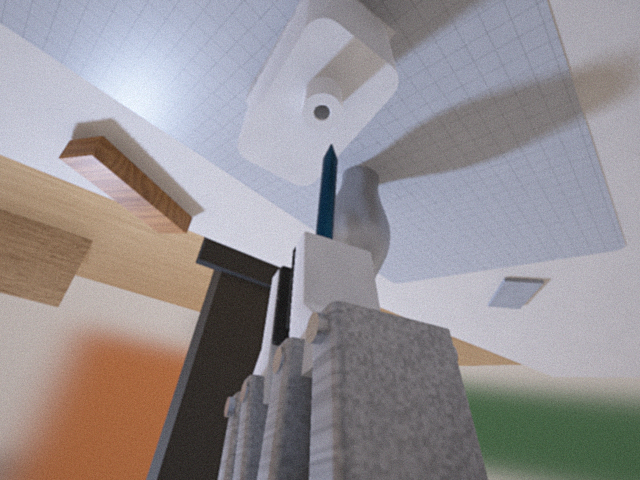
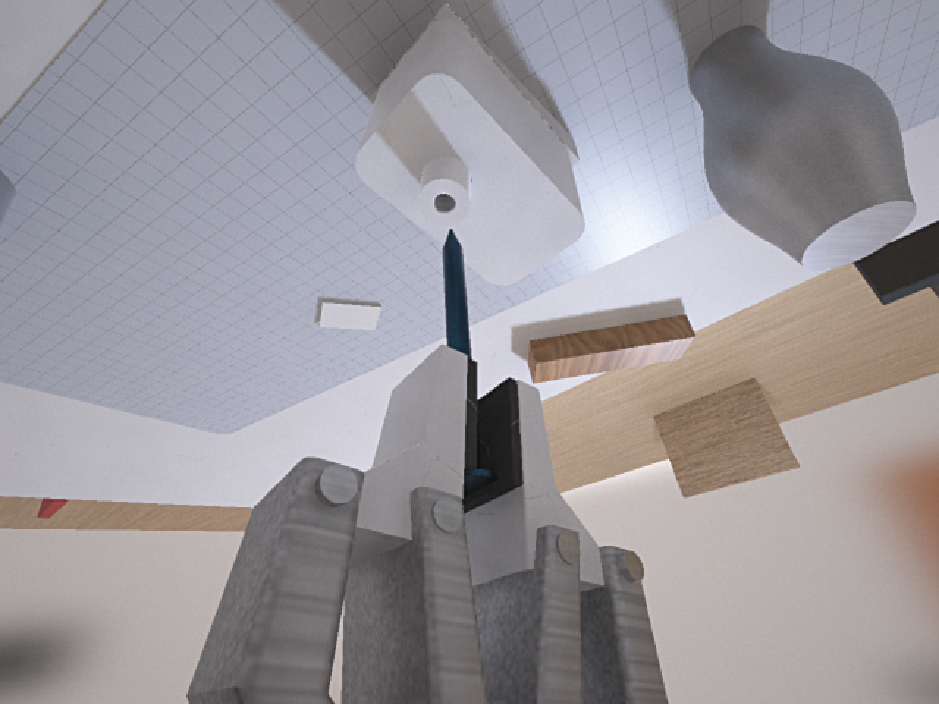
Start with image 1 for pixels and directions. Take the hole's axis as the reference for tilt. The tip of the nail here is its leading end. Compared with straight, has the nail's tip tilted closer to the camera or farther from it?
Closer to the camera.
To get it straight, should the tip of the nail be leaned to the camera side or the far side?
Lean it 5° to the far side.
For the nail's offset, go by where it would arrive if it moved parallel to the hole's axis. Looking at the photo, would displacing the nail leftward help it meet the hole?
Yes
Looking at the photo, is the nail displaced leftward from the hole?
No
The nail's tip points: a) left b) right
b
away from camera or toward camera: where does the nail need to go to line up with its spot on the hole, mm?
toward camera, 2.1 mm
